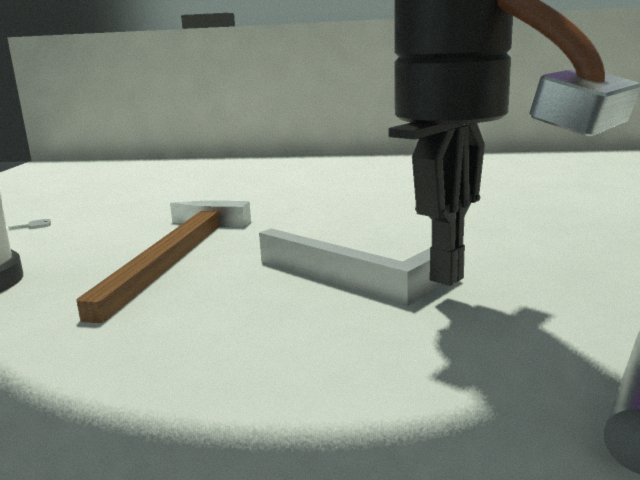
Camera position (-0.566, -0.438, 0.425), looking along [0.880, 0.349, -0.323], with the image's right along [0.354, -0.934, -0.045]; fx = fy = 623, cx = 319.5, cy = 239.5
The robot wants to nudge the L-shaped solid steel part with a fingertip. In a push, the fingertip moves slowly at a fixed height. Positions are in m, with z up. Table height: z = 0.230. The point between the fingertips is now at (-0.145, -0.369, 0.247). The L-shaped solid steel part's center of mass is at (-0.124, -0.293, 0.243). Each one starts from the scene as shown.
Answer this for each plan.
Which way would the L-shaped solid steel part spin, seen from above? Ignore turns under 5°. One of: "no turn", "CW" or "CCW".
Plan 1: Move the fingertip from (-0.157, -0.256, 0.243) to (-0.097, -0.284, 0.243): CW
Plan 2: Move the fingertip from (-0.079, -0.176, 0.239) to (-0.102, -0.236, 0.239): no turn
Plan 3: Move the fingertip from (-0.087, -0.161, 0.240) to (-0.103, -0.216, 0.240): no turn
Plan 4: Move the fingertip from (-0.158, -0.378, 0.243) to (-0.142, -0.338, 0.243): no turn
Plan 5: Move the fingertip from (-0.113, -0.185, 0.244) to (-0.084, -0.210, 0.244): CW
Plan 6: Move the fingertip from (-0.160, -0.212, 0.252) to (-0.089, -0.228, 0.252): CW
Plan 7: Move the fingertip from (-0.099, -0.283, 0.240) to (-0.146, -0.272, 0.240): CCW
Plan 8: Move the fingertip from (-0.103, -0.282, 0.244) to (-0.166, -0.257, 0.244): CCW
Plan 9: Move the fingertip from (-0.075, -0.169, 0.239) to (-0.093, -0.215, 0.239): no turn
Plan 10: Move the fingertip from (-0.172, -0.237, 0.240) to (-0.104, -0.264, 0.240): CW
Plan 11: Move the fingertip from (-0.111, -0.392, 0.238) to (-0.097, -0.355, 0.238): CCW
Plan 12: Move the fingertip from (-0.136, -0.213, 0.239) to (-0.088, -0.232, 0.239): CW
